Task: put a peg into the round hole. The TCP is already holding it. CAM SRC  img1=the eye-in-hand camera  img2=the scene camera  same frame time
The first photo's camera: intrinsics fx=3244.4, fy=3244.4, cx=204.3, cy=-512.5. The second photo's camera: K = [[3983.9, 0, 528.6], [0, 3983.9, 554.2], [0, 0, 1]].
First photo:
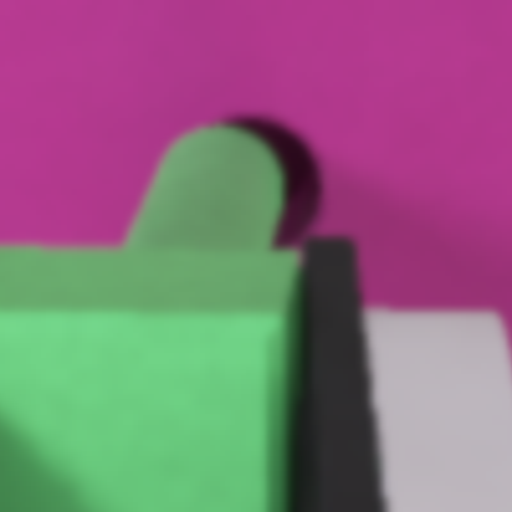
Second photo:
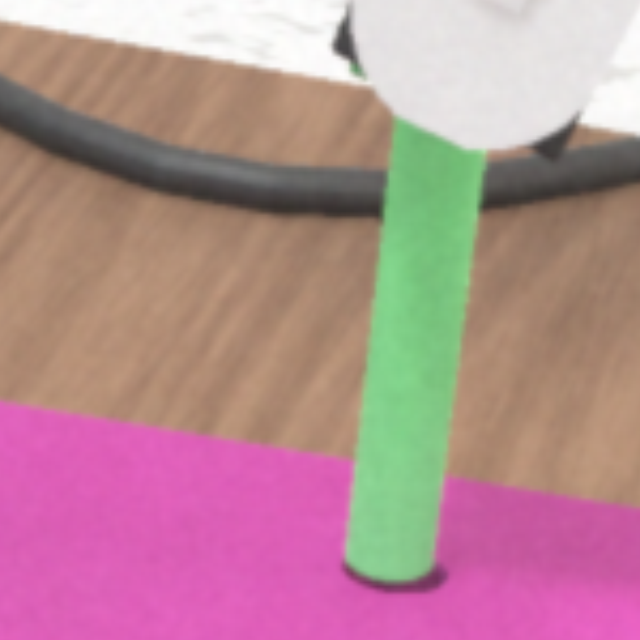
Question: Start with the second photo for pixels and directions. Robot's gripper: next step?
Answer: Swing the peg's tail end 6 degrees away from the viewer, pivoting on its tip. Move the peg 1 mm away from the viewer. Then guide it straight in.
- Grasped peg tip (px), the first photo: (219, 188)
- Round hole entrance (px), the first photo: (252, 189)
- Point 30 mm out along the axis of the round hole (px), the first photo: (283, 385)
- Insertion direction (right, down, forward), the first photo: [-0.02, 0.01, 1.00]
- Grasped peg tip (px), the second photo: (388, 561)
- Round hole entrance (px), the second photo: (394, 570)
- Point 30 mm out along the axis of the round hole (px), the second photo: (458, 87)
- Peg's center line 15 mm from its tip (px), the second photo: (416, 334)
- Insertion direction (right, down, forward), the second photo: [-0.13, 0.90, 0.41]
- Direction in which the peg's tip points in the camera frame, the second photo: [-0.12, 0.86, 0.50]
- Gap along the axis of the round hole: 1 mm
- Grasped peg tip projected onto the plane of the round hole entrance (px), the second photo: (386, 578)
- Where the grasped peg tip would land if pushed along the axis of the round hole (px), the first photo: (219, 182)
